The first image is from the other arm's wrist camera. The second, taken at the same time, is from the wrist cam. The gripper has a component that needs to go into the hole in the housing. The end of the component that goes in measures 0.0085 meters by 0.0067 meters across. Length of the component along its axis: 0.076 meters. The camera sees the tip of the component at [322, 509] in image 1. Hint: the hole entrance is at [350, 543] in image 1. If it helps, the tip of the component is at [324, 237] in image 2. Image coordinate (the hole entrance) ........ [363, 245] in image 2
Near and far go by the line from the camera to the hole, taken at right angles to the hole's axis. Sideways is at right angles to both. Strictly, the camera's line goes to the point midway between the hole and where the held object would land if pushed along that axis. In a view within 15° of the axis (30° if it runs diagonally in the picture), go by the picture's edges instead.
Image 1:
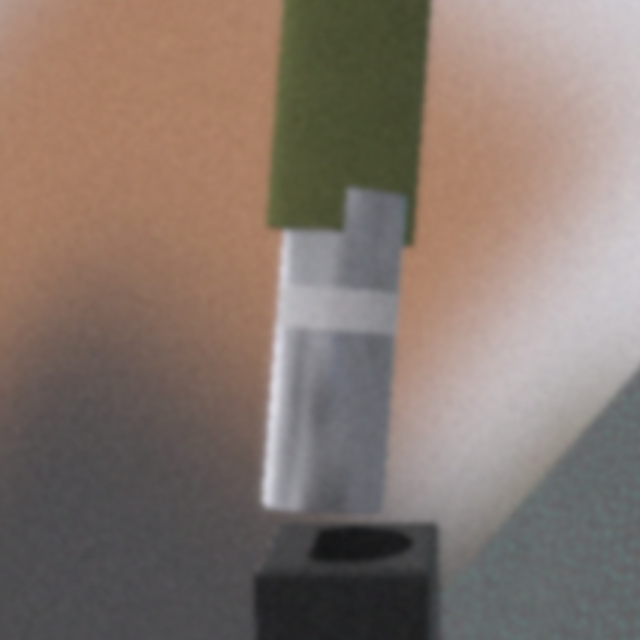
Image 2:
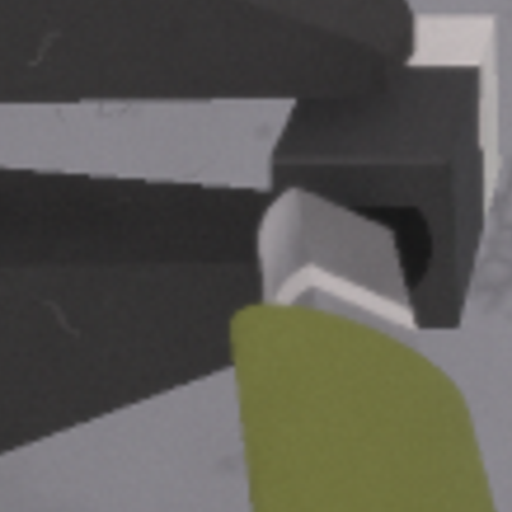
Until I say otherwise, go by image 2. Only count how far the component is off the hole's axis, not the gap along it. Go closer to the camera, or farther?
Farther.

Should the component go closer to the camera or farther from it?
Farther
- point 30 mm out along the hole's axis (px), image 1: [344, 119]
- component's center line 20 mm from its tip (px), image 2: [352, 378]

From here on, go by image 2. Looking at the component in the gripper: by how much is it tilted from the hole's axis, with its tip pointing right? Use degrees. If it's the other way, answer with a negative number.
-13

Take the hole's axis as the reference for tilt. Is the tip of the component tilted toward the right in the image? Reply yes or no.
no
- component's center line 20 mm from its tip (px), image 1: [343, 222]
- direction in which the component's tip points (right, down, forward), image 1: [-0.07, 0.99, -0.08]

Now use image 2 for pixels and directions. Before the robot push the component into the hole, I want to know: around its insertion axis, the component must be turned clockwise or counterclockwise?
Counterclockwise

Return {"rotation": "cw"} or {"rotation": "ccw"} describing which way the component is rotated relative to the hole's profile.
{"rotation": "cw"}
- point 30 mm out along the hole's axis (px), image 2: [295, 437]
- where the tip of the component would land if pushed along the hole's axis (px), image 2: [331, 220]
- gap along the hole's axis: 3.1 mm
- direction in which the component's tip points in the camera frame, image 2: [-0.20, -0.30, 0.93]
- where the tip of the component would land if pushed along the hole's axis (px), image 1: [322, 552]

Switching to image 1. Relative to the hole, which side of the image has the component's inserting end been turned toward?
Left

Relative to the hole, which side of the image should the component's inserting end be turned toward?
Right

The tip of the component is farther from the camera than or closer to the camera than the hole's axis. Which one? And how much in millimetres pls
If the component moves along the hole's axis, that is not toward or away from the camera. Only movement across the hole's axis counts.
1.8 mm closer
